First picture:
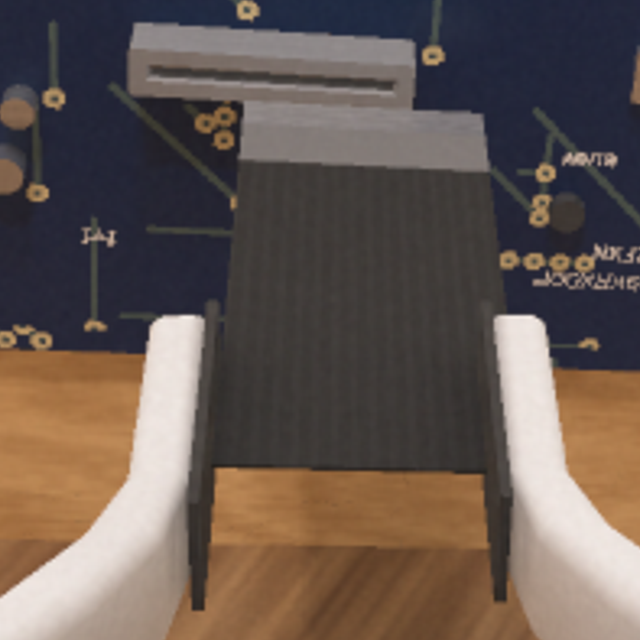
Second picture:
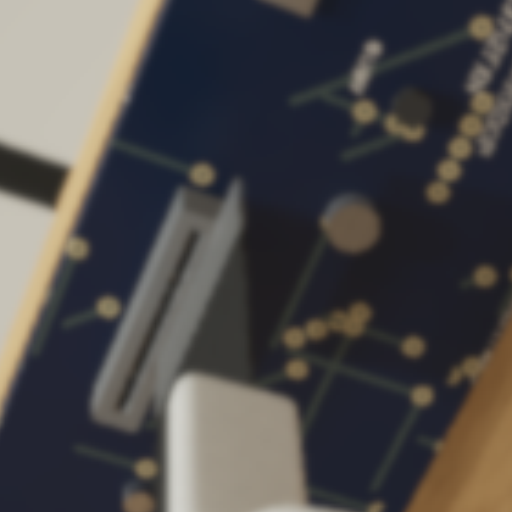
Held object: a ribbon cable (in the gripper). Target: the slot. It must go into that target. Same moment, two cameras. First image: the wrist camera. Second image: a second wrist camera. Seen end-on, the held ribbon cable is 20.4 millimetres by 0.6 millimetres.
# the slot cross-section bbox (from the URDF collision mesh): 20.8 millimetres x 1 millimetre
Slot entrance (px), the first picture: (273, 80)
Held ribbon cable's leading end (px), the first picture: (364, 109)
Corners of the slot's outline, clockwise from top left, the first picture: (150, 68), (394, 82), (393, 92), (149, 78)
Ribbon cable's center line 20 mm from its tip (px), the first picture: (366, 233)
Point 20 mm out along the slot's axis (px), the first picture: (265, 200)
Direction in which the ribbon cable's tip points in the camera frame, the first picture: [-0.12, -0.53, 0.84]
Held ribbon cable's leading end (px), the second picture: (198, 272)
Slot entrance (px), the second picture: (157, 324)
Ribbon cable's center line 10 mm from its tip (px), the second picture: (199, 326)
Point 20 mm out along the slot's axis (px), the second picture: (155, 440)
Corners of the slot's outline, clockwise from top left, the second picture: (192, 231), (202, 235), (124, 413), (115, 410)
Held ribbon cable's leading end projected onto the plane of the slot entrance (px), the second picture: (198, 259)
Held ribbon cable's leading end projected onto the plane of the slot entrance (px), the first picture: (364, 96)
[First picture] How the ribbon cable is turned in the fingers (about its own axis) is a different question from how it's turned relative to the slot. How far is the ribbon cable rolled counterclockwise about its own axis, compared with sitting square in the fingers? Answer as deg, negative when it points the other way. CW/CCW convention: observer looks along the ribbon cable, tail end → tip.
-3
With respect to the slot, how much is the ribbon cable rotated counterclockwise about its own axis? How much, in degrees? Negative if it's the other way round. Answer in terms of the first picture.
0
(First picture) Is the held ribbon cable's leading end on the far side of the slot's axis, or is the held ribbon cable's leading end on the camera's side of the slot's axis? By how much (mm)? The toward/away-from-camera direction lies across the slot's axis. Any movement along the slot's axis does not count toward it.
1.3 mm to the far side
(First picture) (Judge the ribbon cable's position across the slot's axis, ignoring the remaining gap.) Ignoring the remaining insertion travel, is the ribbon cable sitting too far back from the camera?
Yes.
